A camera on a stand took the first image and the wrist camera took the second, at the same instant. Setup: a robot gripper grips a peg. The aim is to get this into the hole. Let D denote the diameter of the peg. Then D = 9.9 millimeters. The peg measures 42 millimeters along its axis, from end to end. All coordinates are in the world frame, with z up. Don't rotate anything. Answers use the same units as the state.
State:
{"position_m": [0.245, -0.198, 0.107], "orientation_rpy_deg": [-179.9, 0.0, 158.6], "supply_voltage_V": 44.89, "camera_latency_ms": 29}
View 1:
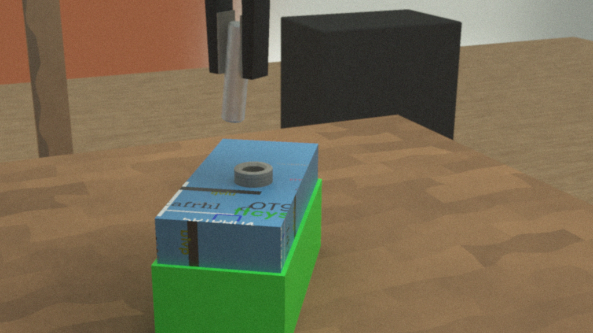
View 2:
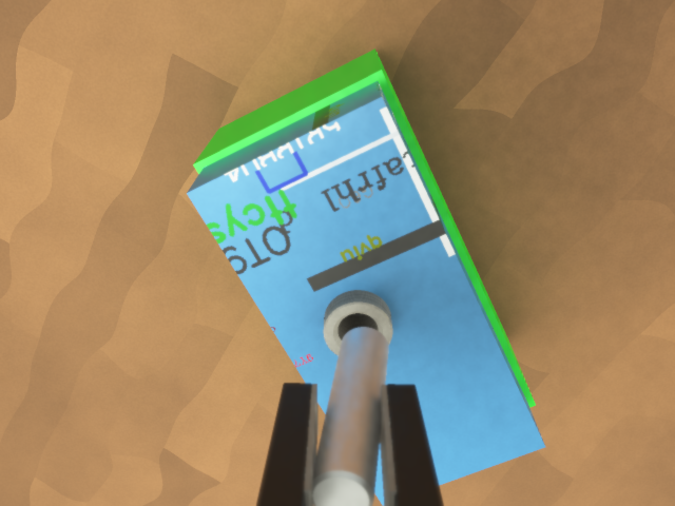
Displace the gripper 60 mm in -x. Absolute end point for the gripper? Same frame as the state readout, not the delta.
[0.185, -0.198, 0.107]
